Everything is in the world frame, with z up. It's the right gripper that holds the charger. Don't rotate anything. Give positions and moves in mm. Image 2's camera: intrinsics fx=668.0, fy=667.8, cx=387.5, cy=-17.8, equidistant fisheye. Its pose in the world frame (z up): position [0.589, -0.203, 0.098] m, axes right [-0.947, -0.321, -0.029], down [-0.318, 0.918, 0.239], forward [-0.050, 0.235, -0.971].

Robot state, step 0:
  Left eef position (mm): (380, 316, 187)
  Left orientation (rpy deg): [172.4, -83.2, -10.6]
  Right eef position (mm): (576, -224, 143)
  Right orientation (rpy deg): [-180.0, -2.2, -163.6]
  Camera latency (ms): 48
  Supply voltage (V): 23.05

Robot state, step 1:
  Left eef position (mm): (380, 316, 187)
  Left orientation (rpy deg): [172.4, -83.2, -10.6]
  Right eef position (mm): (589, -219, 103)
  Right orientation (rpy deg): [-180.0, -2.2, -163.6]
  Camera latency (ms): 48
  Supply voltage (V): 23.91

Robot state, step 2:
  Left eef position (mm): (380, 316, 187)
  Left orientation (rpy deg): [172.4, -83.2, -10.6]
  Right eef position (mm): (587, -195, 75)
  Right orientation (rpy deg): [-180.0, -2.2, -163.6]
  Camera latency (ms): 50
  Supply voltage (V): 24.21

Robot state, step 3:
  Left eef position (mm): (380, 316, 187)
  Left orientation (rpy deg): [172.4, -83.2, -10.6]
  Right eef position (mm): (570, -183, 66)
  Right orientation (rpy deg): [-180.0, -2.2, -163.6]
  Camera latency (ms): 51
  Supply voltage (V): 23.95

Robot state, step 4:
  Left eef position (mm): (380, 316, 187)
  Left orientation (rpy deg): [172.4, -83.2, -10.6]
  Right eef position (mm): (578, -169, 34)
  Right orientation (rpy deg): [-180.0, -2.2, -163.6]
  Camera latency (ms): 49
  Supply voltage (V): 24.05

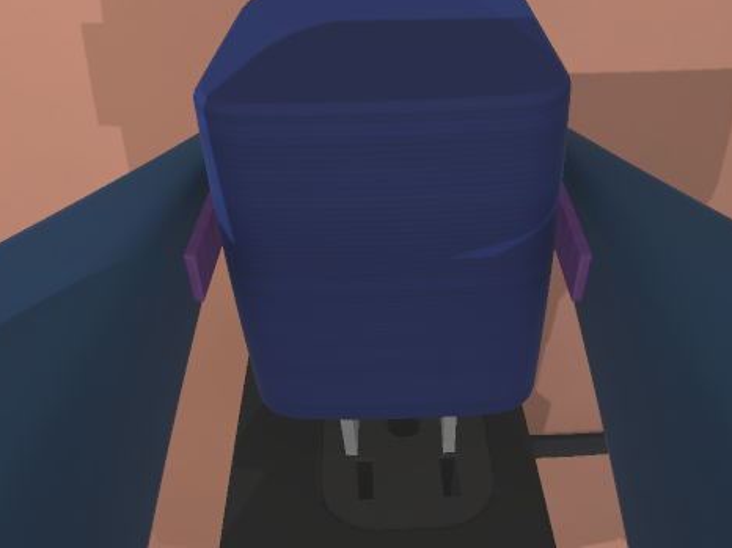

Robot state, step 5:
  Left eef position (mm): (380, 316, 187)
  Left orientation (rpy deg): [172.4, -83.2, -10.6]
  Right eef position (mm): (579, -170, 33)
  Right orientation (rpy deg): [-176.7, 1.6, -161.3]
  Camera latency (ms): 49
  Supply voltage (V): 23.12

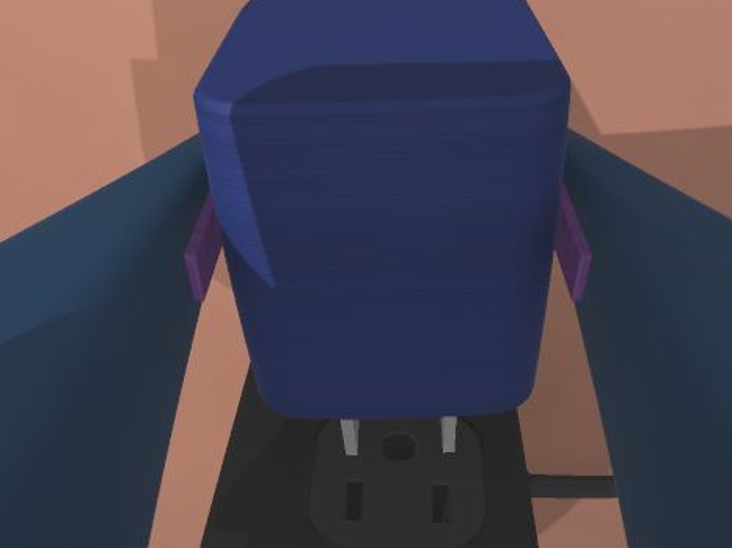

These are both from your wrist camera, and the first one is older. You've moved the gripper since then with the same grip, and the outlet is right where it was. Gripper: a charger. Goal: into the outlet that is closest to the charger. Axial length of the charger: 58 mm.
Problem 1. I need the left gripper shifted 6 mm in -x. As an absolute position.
(374, 316, 187)
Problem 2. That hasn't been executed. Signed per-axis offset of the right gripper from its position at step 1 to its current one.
(-10, 49, -70)
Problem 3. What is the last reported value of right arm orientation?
[-176.7, 1.6, -161.3]
